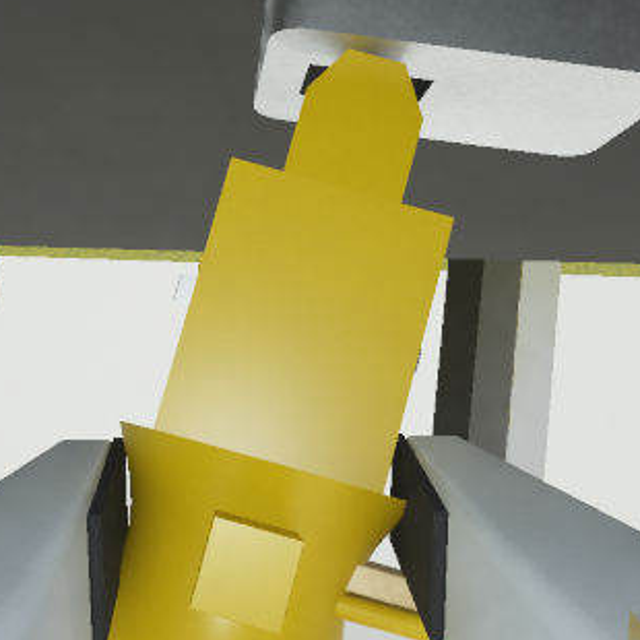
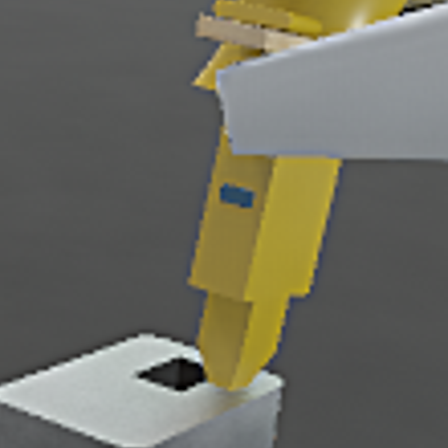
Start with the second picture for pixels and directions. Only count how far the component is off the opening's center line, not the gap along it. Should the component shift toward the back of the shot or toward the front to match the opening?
Toward the back

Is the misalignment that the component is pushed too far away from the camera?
No

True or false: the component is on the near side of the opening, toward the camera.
True

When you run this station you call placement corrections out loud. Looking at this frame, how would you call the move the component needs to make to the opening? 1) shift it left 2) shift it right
1

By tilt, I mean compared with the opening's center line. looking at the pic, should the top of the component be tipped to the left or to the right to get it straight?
left

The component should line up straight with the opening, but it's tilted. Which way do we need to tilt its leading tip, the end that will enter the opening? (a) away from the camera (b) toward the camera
a

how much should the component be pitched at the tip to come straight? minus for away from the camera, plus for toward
-7.6°
